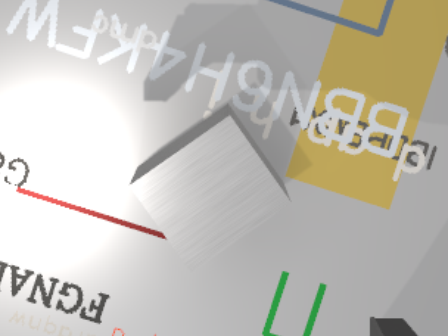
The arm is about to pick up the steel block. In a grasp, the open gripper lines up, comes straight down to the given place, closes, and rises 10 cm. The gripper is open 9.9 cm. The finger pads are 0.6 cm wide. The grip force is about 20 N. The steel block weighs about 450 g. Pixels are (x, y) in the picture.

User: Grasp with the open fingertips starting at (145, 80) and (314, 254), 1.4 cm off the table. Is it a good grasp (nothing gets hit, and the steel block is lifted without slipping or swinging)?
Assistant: Yes
